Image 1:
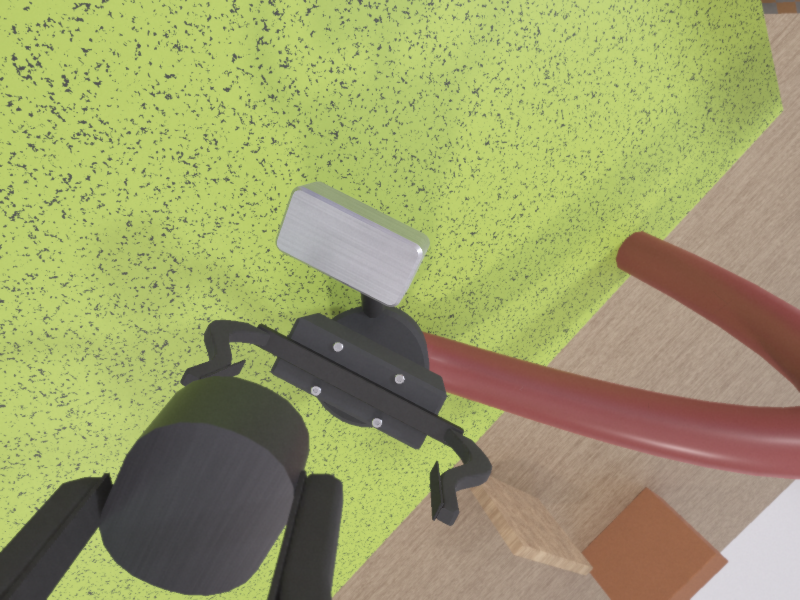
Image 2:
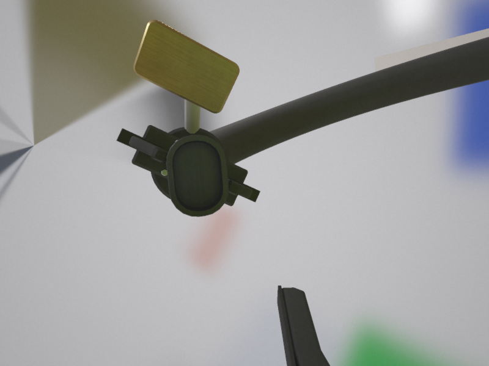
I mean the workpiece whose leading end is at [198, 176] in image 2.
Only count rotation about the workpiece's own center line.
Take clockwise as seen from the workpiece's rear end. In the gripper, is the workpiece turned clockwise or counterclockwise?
clockwise
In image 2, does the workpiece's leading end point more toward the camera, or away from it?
toward
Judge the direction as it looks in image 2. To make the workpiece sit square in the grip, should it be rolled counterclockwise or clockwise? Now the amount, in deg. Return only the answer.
clockwise, 29.7 deg
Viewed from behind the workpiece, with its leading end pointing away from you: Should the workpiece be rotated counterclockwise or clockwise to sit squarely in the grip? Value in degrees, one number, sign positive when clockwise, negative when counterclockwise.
-29.7
